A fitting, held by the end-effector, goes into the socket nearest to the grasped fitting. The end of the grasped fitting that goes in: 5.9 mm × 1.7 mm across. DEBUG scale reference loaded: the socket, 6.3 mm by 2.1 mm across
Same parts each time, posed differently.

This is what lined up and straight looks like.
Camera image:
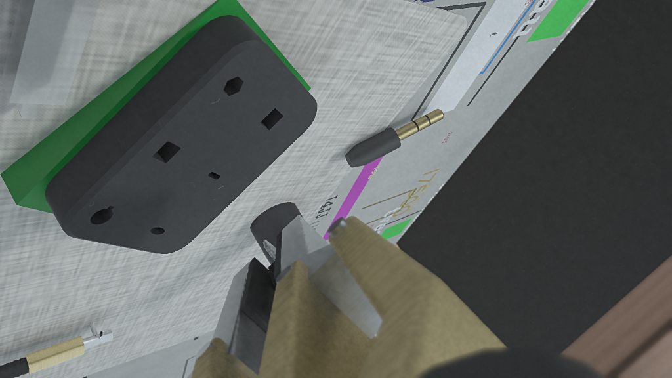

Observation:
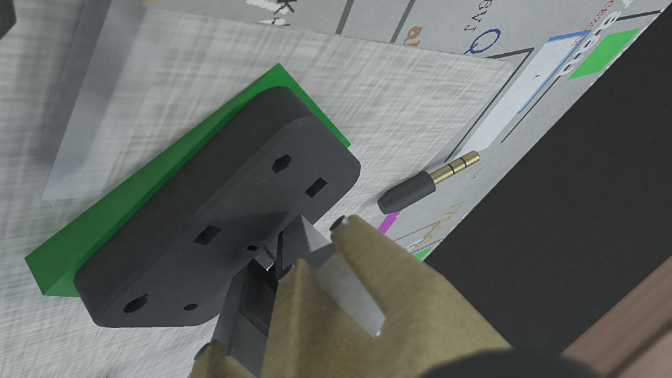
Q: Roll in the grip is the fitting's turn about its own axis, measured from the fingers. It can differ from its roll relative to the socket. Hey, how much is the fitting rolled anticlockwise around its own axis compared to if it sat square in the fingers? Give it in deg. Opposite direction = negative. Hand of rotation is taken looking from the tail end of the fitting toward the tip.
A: 9
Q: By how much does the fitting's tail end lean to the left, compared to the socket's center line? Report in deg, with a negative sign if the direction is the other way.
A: -2
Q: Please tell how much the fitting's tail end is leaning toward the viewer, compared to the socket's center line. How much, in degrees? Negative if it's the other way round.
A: -2
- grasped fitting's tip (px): [263, 241]
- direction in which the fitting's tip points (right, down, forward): [-0.65, -0.67, 0.36]
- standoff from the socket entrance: 0 mm

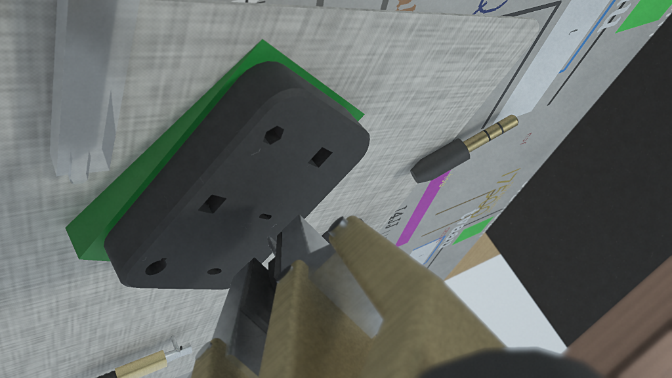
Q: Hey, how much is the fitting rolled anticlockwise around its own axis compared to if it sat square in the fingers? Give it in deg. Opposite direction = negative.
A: 1
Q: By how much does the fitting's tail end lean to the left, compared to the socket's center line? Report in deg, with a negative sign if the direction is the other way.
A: 3
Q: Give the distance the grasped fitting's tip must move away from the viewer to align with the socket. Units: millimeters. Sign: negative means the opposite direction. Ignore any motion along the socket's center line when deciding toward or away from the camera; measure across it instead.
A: 3
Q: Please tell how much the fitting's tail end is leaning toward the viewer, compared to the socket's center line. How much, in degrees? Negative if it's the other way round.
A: 4
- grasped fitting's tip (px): [269, 237]
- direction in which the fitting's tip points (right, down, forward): [-0.50, -0.68, 0.53]
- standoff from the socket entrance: 9 mm

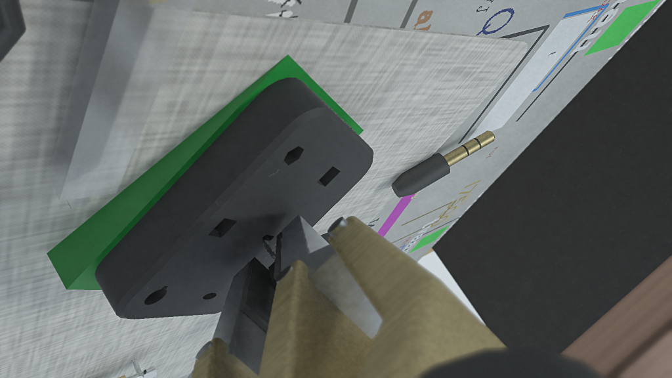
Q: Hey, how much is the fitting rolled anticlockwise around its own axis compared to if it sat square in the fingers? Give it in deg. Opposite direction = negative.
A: 0
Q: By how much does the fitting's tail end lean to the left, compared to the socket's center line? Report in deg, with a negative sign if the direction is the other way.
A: 0
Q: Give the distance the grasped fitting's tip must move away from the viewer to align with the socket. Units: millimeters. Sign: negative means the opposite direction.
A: 0
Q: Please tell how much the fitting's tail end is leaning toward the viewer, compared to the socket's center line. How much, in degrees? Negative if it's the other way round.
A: 0
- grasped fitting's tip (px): [264, 240]
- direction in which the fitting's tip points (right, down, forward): [-0.62, -0.69, 0.38]
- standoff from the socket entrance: 0 mm

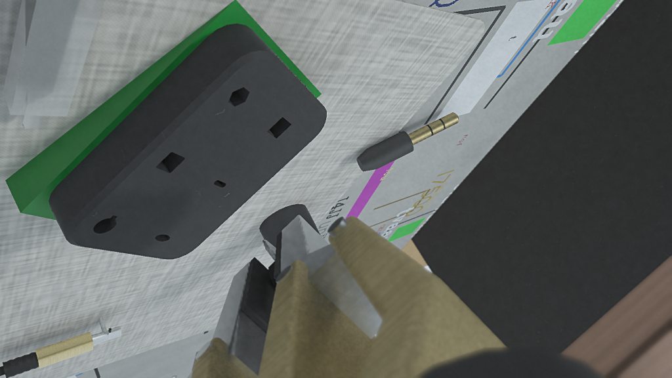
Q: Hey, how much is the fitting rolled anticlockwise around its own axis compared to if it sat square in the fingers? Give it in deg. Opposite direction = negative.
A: 1
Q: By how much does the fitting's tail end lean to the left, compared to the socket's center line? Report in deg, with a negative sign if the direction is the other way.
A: -2
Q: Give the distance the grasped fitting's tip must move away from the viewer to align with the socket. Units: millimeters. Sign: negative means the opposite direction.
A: -1
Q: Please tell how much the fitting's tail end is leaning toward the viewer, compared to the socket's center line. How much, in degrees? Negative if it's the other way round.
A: 0
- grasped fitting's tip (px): [264, 240]
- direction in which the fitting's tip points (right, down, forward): [-0.62, -0.68, 0.39]
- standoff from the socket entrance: 27 mm

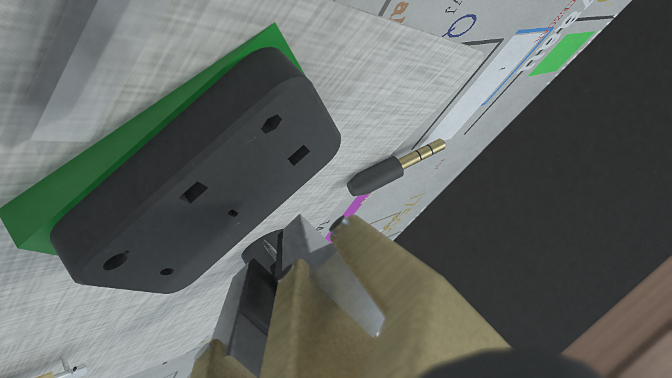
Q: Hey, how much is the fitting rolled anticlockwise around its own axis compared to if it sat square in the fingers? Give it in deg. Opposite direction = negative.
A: -8
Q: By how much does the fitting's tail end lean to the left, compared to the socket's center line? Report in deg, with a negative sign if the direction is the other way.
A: 0
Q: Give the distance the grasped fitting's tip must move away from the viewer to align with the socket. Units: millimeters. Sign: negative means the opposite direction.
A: -5
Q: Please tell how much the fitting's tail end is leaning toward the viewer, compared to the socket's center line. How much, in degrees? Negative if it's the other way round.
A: 0
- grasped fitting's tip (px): [263, 240]
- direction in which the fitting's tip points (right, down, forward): [-0.64, -0.70, 0.33]
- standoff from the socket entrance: 12 mm

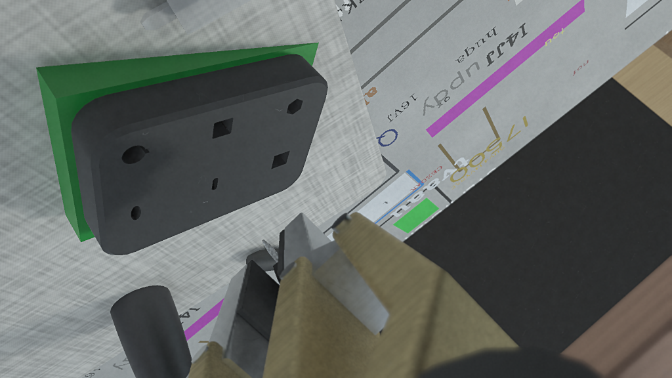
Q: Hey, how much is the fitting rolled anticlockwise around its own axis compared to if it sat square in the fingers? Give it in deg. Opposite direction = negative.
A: -21
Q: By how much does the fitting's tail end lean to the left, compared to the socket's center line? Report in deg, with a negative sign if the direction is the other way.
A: -2
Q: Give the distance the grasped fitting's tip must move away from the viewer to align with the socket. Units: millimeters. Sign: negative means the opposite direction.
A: 3
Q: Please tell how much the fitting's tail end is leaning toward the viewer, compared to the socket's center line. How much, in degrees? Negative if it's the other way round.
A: -9
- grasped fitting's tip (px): [263, 240]
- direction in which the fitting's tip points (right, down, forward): [-0.65, -0.72, 0.25]
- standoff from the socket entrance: 30 mm

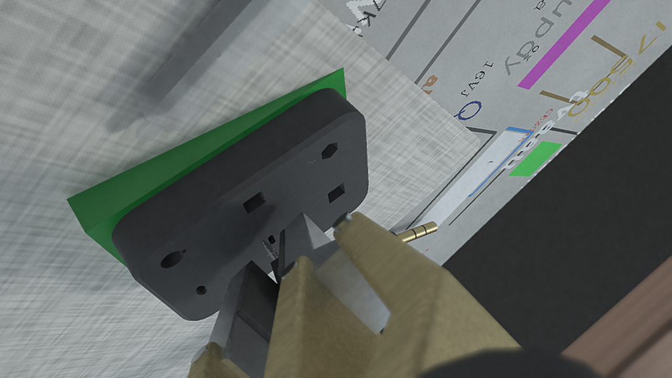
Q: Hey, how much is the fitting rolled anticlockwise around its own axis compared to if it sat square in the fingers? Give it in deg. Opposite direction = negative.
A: -24
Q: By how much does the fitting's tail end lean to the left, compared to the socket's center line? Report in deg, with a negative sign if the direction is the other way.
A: 0
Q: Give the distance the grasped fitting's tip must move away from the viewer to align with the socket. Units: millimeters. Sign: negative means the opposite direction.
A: 8
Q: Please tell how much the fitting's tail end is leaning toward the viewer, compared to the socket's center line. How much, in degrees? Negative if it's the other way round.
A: -1
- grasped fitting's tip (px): [263, 241]
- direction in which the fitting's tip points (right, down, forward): [-0.62, -0.66, 0.42]
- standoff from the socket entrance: 3 mm
